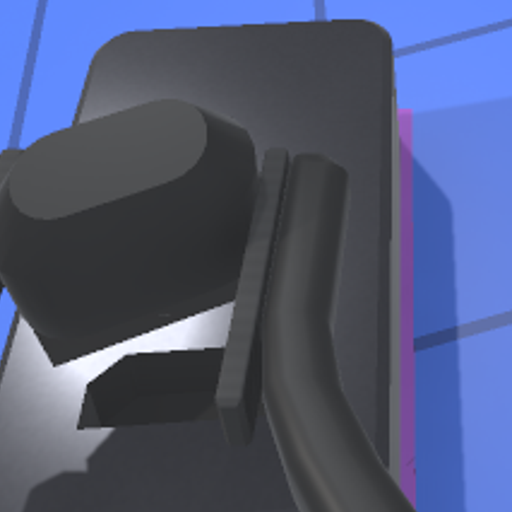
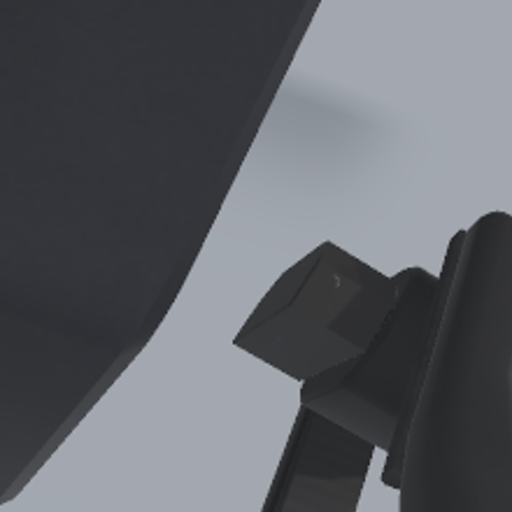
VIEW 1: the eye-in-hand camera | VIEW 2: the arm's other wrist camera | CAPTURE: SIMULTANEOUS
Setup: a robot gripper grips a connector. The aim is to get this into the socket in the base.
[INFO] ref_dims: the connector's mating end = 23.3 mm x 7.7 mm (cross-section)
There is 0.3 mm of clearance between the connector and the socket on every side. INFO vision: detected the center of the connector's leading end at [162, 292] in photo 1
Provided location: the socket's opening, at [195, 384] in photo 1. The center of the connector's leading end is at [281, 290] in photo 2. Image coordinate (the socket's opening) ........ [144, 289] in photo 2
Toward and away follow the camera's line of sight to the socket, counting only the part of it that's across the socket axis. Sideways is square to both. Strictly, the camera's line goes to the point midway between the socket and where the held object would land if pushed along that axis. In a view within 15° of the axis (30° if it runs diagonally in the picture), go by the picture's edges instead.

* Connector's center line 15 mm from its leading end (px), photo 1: [135, 222]
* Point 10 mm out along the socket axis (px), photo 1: [181, 329]
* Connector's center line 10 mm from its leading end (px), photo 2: [366, 340]
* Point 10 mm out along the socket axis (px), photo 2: [245, 329]
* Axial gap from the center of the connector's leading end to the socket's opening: 11 mm
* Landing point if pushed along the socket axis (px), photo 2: [171, 245]
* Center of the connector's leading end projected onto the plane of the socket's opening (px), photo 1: [178, 353]
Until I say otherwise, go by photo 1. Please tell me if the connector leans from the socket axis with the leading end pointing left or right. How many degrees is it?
3° right
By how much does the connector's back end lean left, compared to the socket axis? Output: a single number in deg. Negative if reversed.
3
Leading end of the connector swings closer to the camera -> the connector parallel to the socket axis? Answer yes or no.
Yes
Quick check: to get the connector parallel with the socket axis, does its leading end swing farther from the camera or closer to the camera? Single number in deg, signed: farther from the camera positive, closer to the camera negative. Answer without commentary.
-8
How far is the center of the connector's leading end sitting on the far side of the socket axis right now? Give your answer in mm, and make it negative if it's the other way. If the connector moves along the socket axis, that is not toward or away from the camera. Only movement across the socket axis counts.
4
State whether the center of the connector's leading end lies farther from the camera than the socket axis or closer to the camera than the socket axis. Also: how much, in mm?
4 mm farther
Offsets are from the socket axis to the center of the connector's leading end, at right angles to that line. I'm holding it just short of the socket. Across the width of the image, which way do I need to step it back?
To the right.
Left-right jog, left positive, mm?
-1 mm
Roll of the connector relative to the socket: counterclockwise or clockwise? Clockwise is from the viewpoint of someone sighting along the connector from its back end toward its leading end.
Counterclockwise
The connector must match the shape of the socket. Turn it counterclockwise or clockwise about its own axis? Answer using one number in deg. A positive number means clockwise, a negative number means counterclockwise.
18
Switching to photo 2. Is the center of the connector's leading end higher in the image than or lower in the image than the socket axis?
Higher
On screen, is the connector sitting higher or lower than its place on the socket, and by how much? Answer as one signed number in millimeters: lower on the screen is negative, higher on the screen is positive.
+4 mm
